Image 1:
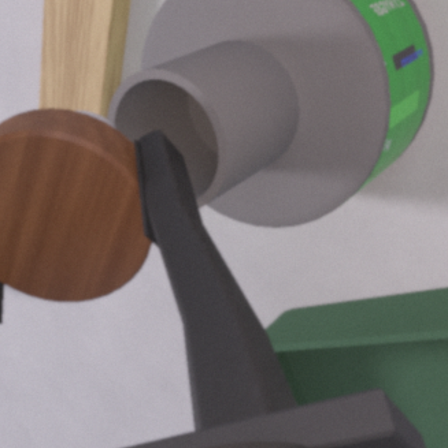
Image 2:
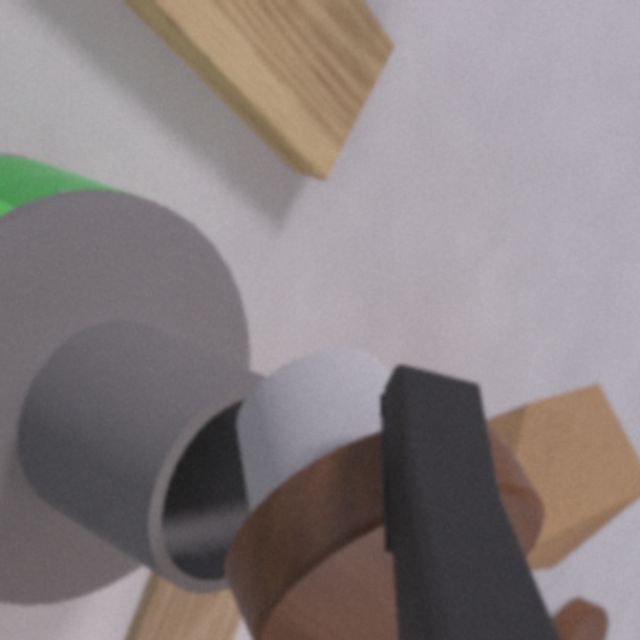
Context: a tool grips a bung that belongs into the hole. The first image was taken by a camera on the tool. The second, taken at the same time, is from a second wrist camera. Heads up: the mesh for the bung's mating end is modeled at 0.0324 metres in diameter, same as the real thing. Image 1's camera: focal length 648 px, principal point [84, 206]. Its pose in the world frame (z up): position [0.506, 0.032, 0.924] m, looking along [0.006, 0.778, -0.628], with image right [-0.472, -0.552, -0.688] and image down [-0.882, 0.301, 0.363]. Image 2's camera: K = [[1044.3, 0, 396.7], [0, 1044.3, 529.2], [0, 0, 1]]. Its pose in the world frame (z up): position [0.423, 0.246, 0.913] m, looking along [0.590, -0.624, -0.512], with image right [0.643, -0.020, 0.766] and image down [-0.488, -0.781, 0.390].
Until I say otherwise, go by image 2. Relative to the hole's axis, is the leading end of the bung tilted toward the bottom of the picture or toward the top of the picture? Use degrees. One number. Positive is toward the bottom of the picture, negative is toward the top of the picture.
-32
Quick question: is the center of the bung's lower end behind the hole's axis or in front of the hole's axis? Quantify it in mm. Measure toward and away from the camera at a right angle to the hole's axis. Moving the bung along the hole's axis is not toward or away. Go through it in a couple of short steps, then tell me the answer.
Image 2: leading end at [311, 403], hole at [239, 490]
Image 1: leading end at [82, 153], hole at [163, 143]
Let g be the gap along the axis, d the offset away from image 2's camera, and s the offset downward in image 2
s ≈ -17.7 mm
In image 2 it looks 3.2 mm out along the axis: 0.77 g + 0.63 d + 0.04 s = 3.2
In image 1 it looks 20.0 mm out along the axis: 0.68 g - 0.5 d - 0.54 s = 20.0
Solving: g = 10.5 mm, d = -6.6 mm
Answer: 6.6 mm in front
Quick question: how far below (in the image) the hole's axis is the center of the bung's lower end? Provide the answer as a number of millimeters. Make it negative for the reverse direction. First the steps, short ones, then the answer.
Leading end at [311, 403], hole at [239, 490]
Gap along the axis ≈ 10.5 mm
Pushed straight in, it lands at [264, 381]
Its miss has a component of 108.4 px toward the top of the picture
Scale that way ≈ 6.13 px/mm
Offset = 108.4 / 6.13 = 17.7 mm
Answer: -17.7
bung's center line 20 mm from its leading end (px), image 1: [64, 191]
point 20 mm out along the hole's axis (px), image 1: [110, 169]
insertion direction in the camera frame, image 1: [0.69, -0.36, 0.63]
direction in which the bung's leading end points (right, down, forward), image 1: [0.20, -0.52, 0.83]
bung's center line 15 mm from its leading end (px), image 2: [350, 478]
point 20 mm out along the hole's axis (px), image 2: [327, 538]
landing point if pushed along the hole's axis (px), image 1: [108, 141]
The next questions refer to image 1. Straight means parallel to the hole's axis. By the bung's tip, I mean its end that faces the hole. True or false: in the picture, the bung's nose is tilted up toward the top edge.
True
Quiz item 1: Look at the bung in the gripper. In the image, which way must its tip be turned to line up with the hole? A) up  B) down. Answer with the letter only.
B
